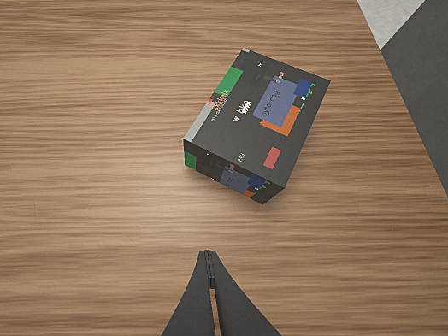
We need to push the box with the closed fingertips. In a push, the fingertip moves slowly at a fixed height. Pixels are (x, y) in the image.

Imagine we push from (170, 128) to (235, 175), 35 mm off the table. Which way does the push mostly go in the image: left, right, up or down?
right

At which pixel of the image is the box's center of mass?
(252, 125)

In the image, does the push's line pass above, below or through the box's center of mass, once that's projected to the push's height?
Below it

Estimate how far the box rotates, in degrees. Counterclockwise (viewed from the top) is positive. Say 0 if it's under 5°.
37
